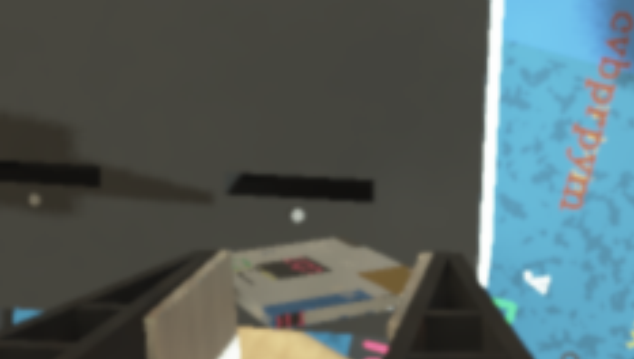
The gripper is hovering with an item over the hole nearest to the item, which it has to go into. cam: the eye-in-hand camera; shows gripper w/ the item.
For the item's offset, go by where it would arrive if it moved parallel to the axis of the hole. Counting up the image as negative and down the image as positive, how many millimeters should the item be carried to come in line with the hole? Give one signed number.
-5 mm
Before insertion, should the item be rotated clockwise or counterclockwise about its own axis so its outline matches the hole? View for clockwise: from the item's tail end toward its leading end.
Clockwise
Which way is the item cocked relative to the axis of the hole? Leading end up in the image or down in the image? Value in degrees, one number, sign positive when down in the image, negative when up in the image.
0.6
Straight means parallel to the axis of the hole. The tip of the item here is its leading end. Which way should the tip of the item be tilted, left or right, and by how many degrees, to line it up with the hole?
Right, 33.7 degrees
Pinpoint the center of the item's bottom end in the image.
(271, 253)
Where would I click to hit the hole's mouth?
(298, 187)
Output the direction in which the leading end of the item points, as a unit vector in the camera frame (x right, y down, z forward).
[-0.57, -0.16, 0.81]
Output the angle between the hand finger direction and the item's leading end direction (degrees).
34.7
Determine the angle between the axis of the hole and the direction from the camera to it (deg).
16.7
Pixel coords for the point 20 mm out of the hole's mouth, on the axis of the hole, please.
(272, 215)
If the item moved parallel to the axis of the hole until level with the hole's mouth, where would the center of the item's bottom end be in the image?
(300, 218)
